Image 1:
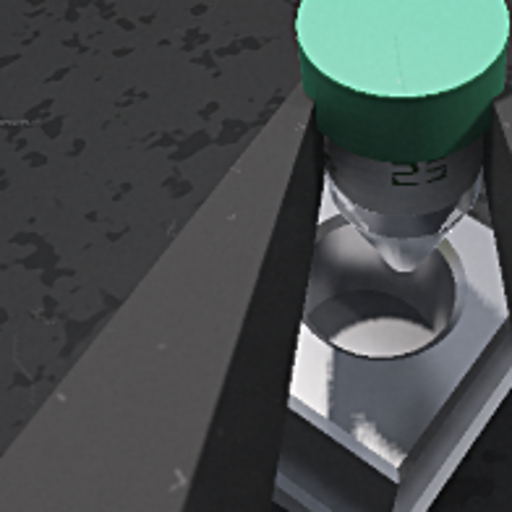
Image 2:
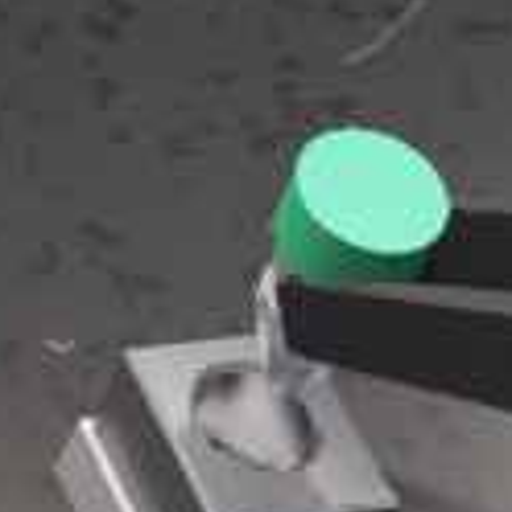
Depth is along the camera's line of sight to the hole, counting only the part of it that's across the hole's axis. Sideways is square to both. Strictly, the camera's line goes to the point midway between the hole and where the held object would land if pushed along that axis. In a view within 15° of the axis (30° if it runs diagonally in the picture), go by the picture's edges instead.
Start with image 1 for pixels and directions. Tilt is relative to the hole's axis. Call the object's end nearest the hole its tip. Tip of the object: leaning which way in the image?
Right
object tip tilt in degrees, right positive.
6
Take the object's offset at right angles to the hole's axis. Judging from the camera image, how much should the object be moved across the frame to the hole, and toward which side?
3.6 mm toward the left
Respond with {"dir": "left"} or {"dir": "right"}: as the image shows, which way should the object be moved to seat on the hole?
{"dir": "left"}
